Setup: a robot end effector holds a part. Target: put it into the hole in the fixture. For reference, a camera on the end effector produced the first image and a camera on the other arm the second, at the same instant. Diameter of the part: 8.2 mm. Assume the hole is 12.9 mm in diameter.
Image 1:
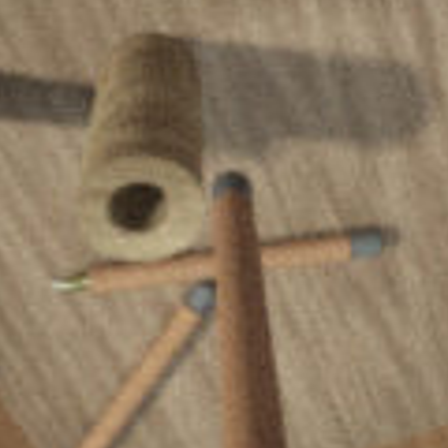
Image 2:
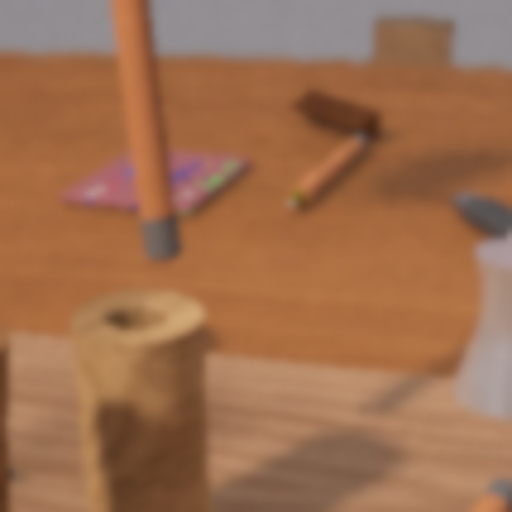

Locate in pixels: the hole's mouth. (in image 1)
(140, 210)
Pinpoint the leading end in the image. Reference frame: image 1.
(231, 186)
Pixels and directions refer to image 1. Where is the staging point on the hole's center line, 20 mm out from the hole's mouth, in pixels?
(135, 271)
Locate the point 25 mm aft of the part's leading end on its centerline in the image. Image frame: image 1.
(237, 250)
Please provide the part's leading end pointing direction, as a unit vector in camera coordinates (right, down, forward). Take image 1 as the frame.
[-0.08, -0.30, 0.95]
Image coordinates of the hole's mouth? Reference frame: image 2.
(137, 315)
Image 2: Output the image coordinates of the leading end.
(164, 257)
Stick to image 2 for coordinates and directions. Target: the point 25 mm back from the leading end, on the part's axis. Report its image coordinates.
(149, 147)
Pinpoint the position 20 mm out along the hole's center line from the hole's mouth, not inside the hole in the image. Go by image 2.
(132, 224)
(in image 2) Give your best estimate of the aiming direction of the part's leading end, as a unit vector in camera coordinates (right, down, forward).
[0.10, 0.95, 0.28]
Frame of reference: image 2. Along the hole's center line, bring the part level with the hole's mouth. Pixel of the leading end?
(165, 278)
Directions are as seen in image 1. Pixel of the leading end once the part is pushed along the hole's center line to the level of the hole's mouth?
(230, 172)
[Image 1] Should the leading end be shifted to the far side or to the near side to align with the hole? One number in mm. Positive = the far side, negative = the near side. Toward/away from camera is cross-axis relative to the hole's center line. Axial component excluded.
9.2
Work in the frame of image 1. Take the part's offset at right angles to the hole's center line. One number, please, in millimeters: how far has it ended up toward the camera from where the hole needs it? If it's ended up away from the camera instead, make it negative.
+9.2 mm
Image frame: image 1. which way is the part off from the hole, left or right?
right
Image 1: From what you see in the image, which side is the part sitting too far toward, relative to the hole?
The right
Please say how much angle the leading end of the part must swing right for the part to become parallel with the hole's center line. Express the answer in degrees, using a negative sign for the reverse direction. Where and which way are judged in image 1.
-0.4
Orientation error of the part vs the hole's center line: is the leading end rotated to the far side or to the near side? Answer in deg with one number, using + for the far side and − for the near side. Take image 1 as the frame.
6.9
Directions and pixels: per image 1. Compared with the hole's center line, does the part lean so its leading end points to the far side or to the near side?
Far side
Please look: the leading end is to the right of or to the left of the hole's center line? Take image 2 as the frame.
Right
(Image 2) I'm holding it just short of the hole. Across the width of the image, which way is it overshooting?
To the right.
